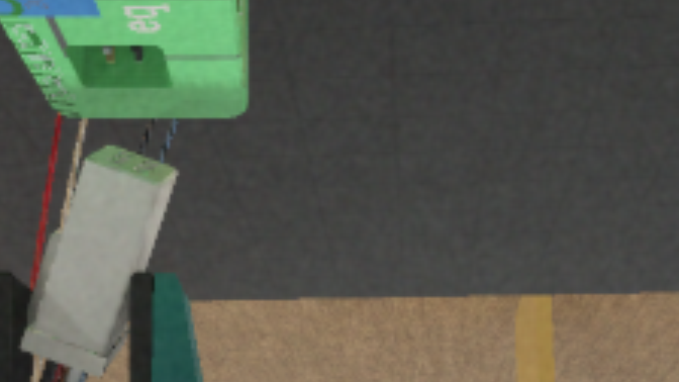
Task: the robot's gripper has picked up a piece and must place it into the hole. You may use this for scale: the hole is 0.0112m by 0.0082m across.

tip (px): (134, 162)
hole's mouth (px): (120, 68)
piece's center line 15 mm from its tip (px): (87, 307)
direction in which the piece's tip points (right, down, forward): [0.34, -0.91, -0.26]
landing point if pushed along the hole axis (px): (135, 102)
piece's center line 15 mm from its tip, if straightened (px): (131, 320)
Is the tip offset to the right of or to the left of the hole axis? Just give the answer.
right
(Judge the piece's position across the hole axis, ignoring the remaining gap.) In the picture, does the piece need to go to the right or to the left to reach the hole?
It needs to go to the left.
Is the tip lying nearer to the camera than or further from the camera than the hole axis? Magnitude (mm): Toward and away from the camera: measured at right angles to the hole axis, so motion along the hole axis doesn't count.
further, 9.8 mm
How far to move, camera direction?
9.8 mm toward the camera.
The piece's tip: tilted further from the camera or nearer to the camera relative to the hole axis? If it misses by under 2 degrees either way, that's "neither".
nearer
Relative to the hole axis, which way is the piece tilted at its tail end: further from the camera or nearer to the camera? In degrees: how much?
further, 26 degrees
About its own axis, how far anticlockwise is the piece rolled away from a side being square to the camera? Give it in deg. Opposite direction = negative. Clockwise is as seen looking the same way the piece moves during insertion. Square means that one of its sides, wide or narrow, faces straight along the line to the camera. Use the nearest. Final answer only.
8
